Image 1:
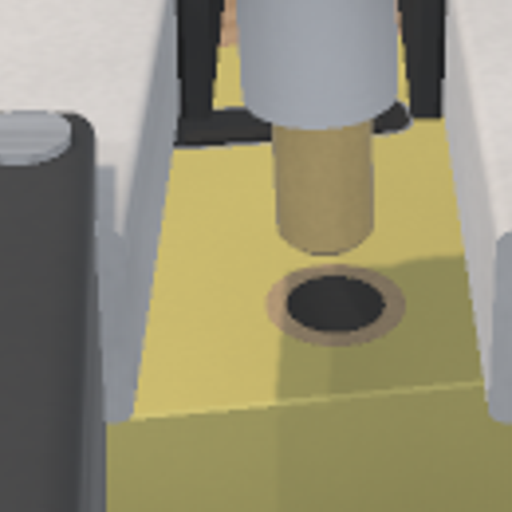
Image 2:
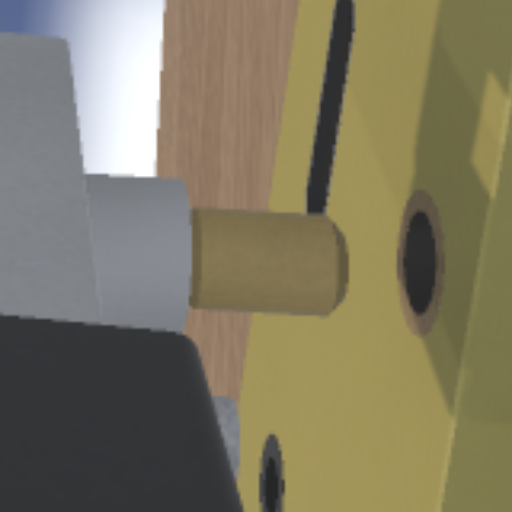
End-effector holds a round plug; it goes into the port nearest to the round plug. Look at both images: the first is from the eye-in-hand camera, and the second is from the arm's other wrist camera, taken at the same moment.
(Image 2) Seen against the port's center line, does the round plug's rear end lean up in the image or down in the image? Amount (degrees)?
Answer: Down, 2°
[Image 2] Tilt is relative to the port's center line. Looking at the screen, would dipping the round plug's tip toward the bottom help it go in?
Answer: Yes
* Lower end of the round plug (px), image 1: (326, 237)
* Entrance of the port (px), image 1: (335, 303)
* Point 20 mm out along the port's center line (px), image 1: (336, 99)
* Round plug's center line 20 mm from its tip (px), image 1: (316, 24)
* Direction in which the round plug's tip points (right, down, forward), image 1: [0.04, 0.93, 0.37]
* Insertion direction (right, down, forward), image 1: [0.00, 0.93, 0.38]
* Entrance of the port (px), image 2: (419, 262)
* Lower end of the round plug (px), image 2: (339, 266)
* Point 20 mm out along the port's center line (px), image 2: (192, 240)
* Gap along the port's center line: 7 mm
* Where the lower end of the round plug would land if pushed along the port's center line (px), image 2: (419, 273)
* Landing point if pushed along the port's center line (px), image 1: (326, 307)
